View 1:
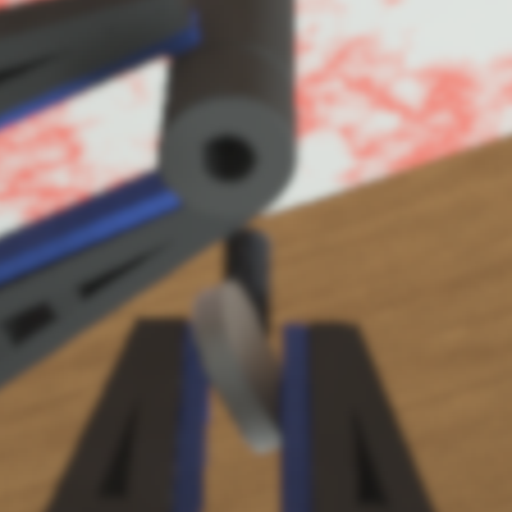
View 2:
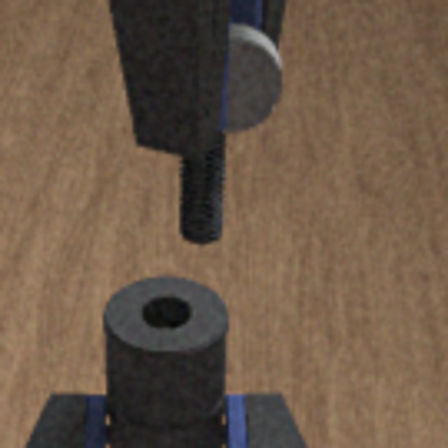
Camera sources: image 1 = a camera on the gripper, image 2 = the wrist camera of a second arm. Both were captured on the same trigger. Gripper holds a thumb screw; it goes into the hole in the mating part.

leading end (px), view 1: (247, 246)
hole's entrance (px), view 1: (226, 159)
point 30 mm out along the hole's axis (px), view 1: (217, 340)
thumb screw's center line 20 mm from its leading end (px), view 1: (243, 375)
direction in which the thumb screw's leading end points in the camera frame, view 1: [0.03, -0.53, 0.85]
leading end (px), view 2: (201, 233)
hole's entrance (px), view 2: (165, 312)
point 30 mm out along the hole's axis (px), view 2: (165, 79)
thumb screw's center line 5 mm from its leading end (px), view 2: (202, 195)
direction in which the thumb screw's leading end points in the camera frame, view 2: [0.00, 0.78, 0.62]
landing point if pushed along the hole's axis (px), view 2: (199, 308)
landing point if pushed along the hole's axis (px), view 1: (249, 187)

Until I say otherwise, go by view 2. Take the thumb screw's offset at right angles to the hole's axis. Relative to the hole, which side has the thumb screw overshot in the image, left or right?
Right

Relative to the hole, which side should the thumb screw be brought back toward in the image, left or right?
Left

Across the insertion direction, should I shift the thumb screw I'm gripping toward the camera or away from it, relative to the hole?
I should shift it toward the camera.
